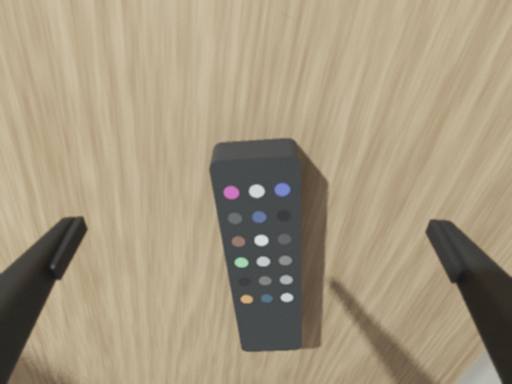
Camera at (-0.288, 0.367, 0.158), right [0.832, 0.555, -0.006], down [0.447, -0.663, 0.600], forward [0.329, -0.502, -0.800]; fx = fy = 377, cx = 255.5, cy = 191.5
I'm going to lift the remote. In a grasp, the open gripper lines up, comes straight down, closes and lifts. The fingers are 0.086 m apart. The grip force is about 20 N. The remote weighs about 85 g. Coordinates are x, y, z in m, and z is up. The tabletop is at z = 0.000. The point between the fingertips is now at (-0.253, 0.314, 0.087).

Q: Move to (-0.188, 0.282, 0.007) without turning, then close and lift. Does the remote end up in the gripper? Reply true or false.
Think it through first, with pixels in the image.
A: Open fingertips: (245, 210) and (409, 212)
Their height above the table: 0.007 m
Way in: a finger hits the remote at (241, 219).
Answer: false

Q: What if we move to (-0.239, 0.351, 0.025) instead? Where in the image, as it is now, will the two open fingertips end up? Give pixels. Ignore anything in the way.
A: (226, 55) and (473, 57)

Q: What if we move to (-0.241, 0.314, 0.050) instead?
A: (161, 165) and (412, 167)

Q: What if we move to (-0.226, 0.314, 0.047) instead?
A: (199, 179) and (437, 181)

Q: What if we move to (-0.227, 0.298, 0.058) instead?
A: (173, 227) and (414, 229)

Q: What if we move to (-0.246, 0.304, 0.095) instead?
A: (90, 279) and (426, 282)
